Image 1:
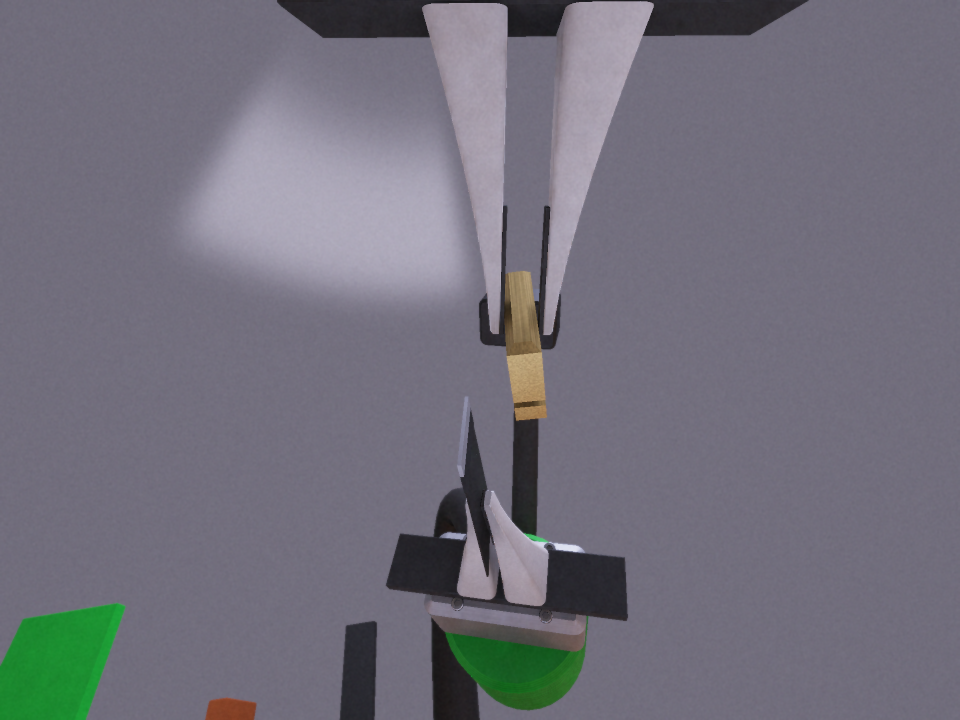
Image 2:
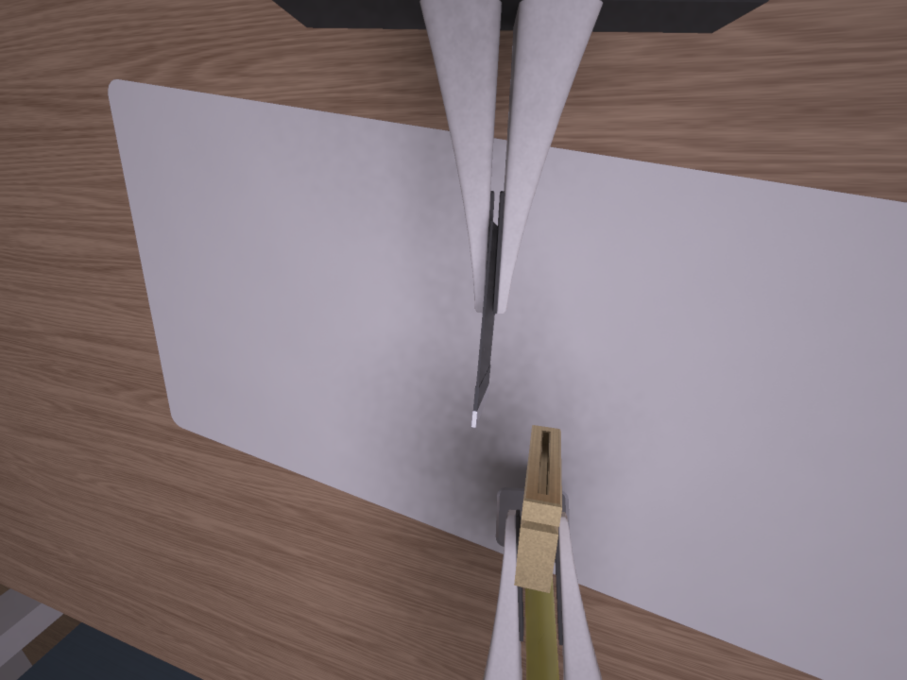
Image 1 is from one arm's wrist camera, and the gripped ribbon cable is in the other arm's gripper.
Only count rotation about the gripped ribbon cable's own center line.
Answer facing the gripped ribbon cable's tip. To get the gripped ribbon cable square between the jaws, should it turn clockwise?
Yes

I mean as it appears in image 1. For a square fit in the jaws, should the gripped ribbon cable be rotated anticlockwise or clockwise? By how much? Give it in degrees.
Clockwise, 8°

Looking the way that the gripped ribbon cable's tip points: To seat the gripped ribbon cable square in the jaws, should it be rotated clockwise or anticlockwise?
Anticlockwise

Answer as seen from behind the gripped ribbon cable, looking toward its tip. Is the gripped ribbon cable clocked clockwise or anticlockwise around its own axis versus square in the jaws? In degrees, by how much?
Clockwise, 8°
